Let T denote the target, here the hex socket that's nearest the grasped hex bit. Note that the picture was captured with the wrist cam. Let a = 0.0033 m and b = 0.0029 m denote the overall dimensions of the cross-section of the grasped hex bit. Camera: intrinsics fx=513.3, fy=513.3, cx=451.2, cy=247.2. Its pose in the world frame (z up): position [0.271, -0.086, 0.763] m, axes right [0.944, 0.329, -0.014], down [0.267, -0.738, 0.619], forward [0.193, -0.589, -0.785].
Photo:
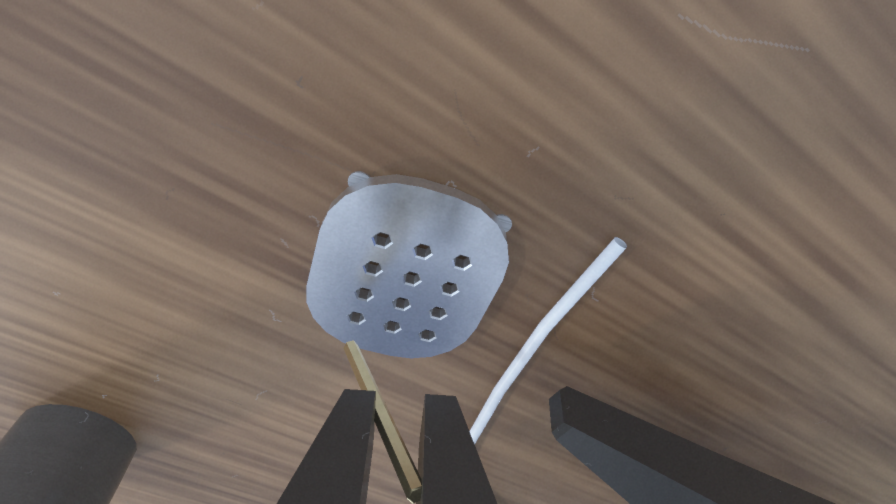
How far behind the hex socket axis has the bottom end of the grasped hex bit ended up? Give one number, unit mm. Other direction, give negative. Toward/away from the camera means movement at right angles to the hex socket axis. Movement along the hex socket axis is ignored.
-2
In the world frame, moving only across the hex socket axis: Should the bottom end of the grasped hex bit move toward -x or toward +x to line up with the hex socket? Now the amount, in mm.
0 mm
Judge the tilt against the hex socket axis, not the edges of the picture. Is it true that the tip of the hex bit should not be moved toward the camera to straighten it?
No
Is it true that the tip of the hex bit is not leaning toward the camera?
Yes
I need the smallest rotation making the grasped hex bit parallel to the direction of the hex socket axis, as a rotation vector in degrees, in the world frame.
[24, -17, 0]
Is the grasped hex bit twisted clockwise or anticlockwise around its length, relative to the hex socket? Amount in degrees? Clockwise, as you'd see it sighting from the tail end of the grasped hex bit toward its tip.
Anticlockwise, 17.7 deg
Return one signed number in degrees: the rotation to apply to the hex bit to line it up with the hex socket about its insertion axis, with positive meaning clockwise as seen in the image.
17.7
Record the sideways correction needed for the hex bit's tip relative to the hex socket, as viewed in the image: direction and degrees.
Right, 18.5°
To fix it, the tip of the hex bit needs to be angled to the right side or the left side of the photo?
It needs to be angled to the right side.
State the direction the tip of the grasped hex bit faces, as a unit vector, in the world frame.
[-0.29, -0.39, -0.87]
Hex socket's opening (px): [356, 318]
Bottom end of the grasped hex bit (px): [350, 346]
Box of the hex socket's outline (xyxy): [348, 312, 363, 323]
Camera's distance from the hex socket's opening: 13.3 cm
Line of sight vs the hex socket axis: 47.2 deg
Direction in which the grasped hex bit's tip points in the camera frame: [-0.39, -0.33, 0.86]
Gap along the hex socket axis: 11 mm
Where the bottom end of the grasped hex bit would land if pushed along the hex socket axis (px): [357, 312]
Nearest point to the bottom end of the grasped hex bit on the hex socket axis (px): [348, 352]
